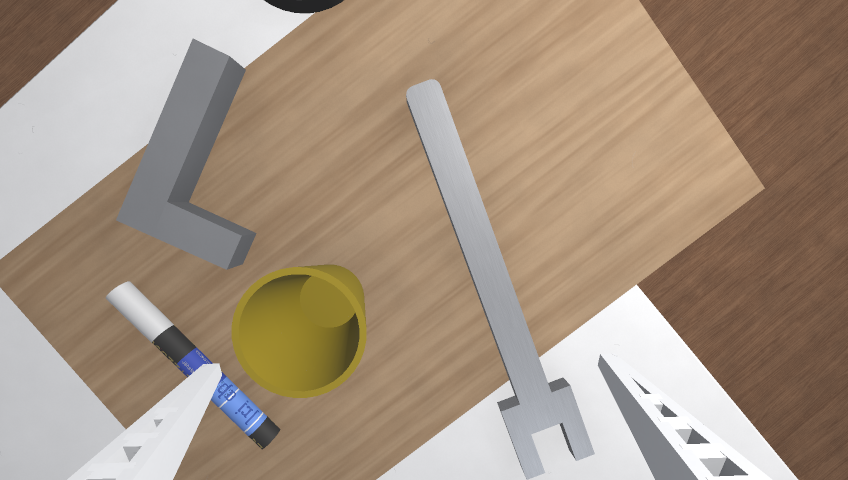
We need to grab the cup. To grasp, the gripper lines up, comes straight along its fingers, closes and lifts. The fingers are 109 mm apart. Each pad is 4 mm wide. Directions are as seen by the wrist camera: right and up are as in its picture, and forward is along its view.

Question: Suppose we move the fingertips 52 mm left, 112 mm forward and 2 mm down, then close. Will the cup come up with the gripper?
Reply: Yes

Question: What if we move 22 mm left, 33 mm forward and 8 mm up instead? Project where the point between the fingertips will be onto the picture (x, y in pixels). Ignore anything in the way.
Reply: (355, 314)

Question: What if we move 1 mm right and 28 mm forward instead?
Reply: (418, 340)

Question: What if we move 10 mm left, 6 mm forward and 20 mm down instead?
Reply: (378, 425)

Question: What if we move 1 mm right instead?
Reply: (414, 364)
